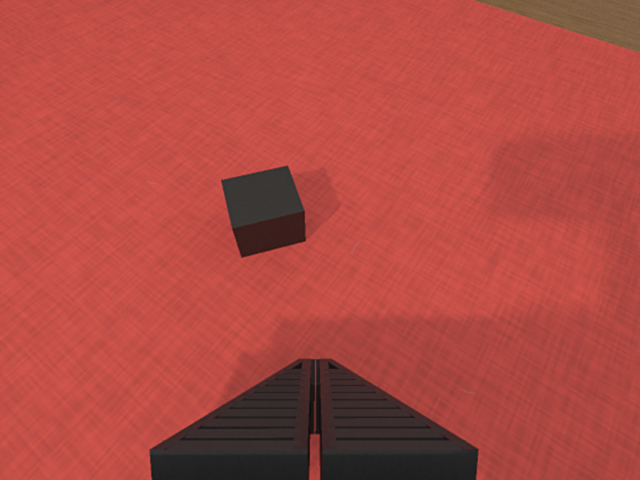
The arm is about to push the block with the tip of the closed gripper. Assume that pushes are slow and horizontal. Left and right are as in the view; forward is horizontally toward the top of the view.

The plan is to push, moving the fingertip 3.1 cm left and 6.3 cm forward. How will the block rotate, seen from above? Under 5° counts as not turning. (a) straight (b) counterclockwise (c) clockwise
c

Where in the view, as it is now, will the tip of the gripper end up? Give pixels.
(242, 223)

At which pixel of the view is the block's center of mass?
(264, 211)

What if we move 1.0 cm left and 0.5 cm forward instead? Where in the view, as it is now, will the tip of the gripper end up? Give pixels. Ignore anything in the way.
(286, 365)
